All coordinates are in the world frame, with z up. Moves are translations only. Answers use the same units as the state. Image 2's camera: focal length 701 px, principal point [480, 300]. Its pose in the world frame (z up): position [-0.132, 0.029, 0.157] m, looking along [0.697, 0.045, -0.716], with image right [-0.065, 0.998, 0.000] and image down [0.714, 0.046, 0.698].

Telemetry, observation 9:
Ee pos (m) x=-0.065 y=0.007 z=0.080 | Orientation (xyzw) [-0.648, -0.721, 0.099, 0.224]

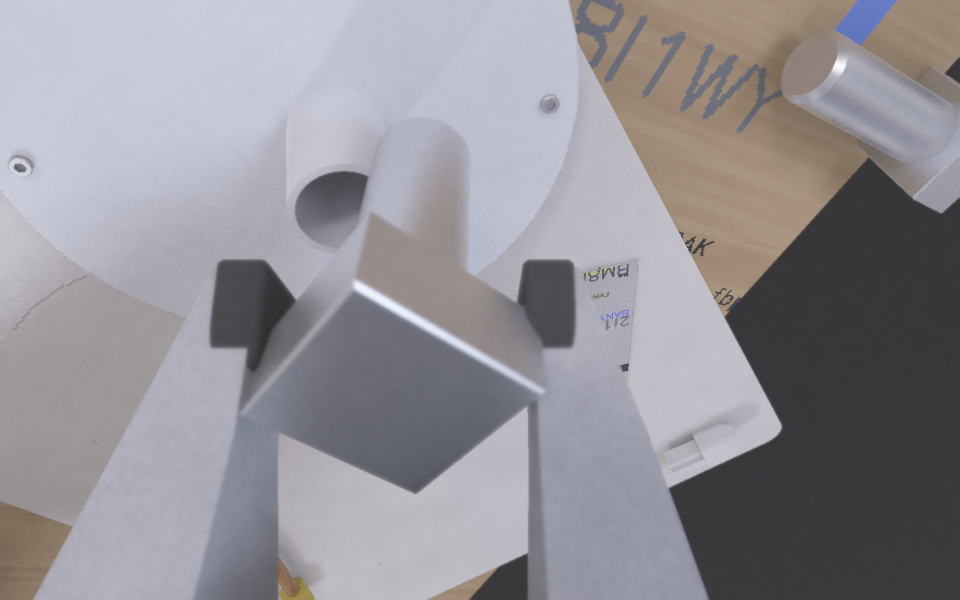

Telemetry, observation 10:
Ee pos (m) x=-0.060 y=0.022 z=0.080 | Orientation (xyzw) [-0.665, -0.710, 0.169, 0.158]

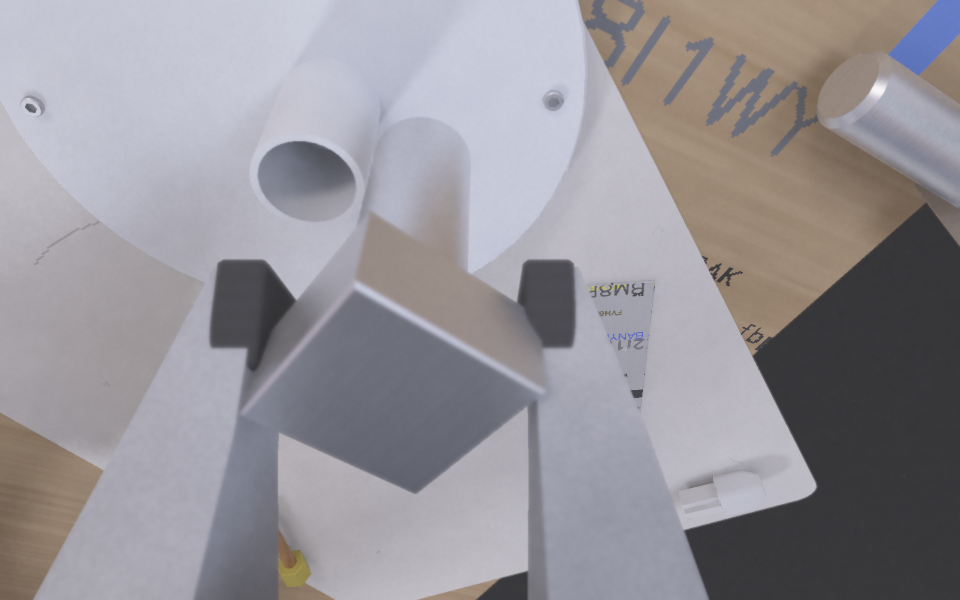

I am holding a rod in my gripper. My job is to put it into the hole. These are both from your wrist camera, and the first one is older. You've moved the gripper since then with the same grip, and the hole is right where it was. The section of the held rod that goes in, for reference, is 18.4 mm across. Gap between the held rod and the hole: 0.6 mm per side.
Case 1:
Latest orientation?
[-0.665, -0.710, 0.169, 0.158]

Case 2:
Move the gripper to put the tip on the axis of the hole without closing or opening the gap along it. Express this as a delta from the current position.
x=0.008 y=-0.023 z=0.000

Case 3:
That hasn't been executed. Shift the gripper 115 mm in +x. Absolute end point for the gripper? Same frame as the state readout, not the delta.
x=0.055 y=0.022 z=0.080
